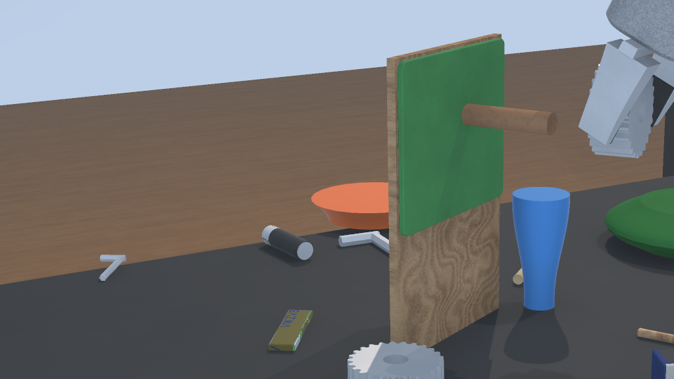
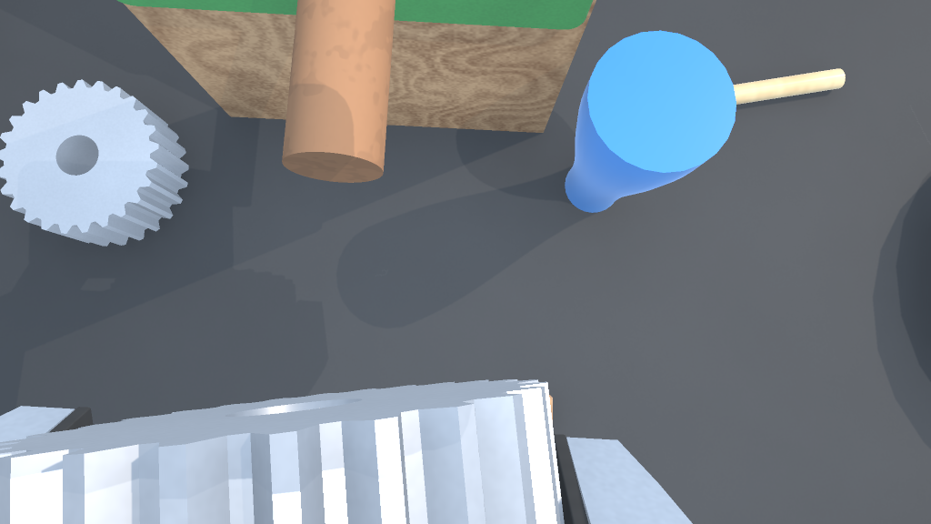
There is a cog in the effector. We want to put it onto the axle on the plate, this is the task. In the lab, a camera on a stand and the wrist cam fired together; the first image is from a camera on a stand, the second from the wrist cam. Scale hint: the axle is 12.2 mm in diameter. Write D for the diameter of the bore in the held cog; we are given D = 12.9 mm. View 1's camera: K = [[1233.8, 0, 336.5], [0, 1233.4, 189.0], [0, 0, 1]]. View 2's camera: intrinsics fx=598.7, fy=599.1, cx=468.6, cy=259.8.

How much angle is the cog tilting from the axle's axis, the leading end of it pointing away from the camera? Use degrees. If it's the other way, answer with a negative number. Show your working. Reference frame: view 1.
If it were straight, the cog would be seen about 65° from end-on
It's seen about 74° from end-on
Its back end leans 74 - 65 = 9° further from the camera, so its leading end points nearer to the camera
So: -9
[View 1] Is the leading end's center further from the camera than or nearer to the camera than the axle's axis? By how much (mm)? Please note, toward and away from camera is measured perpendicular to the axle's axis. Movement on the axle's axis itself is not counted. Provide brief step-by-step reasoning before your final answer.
View 1: leading end at (601, 107), axle at (552, 123)
View 2: leading end at (295, 407), axle at (333, 168)
Let g be the gap along the axis, d the offset away from view 1's camera, and s the offset downward in view 1
s ≈ -11.1 mm
In view 1 it looks 24.0 mm out along the axis: 0.89 g + 0.45 d = 24.0
In view 2 it looks -1.7 mm across the axis (right is positive): 1.0 d = -1.7
Solving: g = 27.8 mm, d = -1.7 mm
So: 1.7 mm nearer
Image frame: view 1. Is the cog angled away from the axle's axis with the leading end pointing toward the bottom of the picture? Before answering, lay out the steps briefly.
Leading end at (601, 107)
20 mm back along its center line: (639, 110)
If it were straight, that would be at (637, 111)
The difference has a component of 1.2 px toward the top of the picture
At about 1.96 px/mm, that's 1.2 / 1.96 = 0.6 mm
Its back end leans asin(0.6 / 20) = 2° that way, so its leading end points toward the bottom of the picture
So: Yes
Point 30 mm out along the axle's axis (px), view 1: (604, 129)
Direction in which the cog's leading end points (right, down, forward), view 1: [-0.88, -0.10, 0.47]
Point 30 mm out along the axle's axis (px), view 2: (312, 418)
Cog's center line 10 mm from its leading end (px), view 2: (301, 514)
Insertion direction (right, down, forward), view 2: [0.05, -0.99, 0.16]
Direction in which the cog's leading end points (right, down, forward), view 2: [-0.10, -0.98, 0.15]
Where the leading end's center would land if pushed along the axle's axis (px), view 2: (319, 136)
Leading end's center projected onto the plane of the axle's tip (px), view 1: (553, 103)
